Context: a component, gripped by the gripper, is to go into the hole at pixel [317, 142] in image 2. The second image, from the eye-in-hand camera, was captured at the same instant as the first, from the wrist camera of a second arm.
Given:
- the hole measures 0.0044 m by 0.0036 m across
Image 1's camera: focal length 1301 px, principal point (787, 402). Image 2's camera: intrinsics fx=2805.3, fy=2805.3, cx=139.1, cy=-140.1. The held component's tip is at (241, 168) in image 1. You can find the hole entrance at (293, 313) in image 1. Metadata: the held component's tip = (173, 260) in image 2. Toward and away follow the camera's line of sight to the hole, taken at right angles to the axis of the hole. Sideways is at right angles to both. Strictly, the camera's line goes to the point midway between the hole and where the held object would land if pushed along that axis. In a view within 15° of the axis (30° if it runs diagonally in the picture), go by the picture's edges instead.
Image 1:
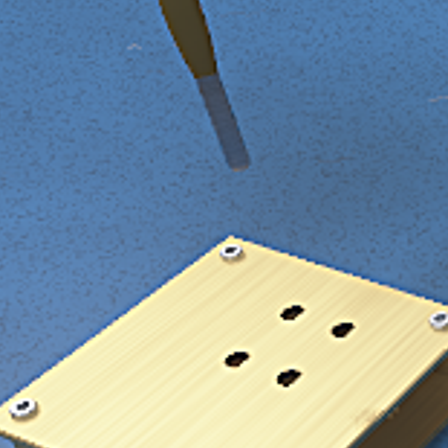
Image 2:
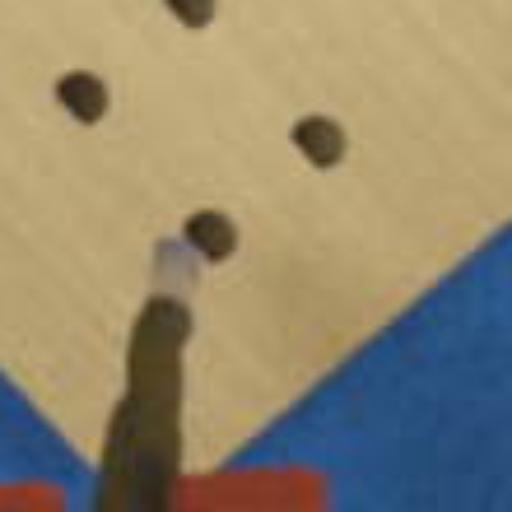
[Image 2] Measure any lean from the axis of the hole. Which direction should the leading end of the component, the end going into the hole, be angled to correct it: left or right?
right

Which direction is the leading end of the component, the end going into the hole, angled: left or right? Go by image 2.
left

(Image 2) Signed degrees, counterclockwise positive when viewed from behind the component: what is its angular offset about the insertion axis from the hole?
-39
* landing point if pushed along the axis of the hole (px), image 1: (291, 337)

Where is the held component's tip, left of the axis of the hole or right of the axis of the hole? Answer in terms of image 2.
left

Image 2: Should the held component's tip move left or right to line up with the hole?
right
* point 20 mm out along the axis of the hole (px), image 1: (268, 227)
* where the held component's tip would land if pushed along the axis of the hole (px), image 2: (224, 124)
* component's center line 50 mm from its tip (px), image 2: (136, 491)
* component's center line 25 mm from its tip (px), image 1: (189, 29)

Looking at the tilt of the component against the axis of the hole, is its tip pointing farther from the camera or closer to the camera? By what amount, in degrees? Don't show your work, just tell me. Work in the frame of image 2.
farther, 5°

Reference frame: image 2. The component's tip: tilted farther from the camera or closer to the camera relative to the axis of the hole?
farther
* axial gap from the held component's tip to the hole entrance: 37.4 mm
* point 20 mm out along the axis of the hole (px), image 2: (300, 211)

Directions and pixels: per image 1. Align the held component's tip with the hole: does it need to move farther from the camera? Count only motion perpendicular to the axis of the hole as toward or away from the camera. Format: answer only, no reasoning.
yes

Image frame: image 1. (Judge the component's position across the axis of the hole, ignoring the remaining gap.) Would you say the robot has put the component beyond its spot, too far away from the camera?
No
